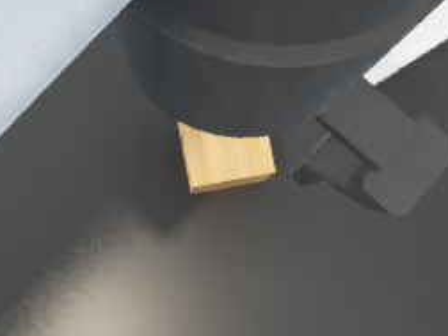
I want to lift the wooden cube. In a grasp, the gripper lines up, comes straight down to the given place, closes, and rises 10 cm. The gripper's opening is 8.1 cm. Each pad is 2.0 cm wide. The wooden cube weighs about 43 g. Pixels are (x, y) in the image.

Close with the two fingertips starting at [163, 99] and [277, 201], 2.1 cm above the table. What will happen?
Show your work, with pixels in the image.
Way in: clear.
The fingers overlap it by 2.1 cm from their tips.
Width at the pads: 5.7 cm
Once gripped, the pads press on it head-on.
Weight: about 43 g
Center of mass: [223, 145], 0.3 cm horizontally from the middle of where it's gripped
The pads can hold that.
Answer: It's held firmly, and lifts cleanly.
